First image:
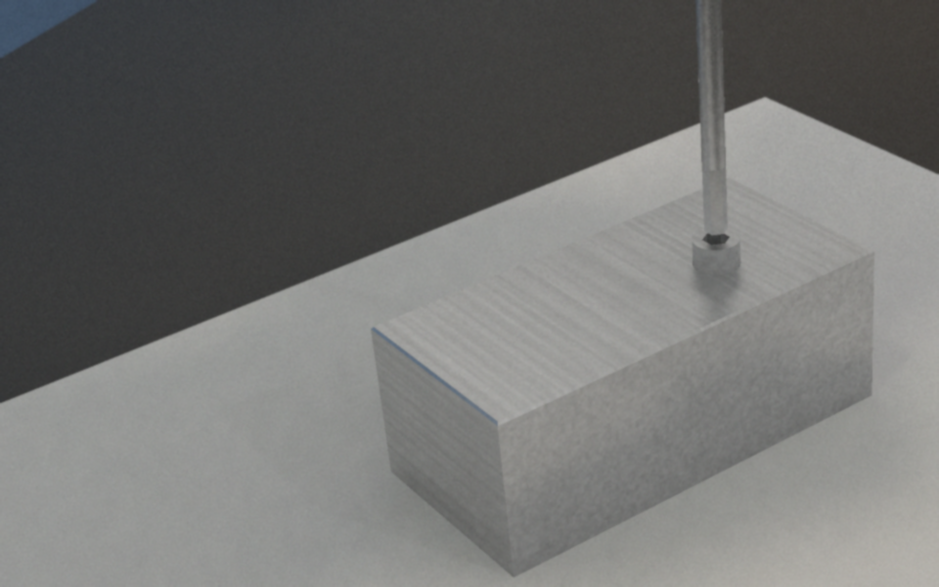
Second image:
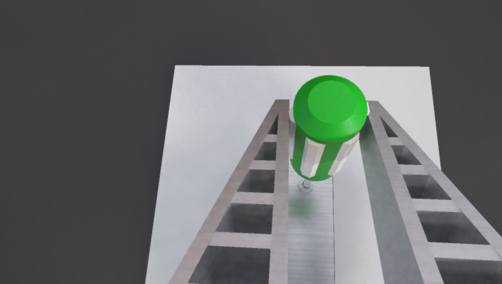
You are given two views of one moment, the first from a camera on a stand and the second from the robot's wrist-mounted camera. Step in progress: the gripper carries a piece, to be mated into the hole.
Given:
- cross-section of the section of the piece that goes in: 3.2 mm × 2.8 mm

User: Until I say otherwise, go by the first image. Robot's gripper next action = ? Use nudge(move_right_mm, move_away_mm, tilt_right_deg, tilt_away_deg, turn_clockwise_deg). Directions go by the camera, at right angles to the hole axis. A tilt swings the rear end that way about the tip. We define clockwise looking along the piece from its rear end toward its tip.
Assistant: nudge(0.0, 0.3, 0, 0, 0)
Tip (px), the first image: (716, 230)
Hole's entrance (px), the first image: (715, 238)
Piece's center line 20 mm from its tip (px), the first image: (711, 96)
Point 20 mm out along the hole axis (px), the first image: (711, 105)
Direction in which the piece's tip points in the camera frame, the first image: [0.10, 0.86, 0.50]
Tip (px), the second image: (307, 183)
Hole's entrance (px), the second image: (306, 184)
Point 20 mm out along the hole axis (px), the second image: (309, 172)
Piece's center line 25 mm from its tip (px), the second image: (311, 168)
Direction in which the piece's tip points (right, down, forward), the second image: [0.08, 0.32, 0.94]
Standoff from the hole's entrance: 1.3 mm
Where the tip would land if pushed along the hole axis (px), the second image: (306, 184)
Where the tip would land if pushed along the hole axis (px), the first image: (716, 239)
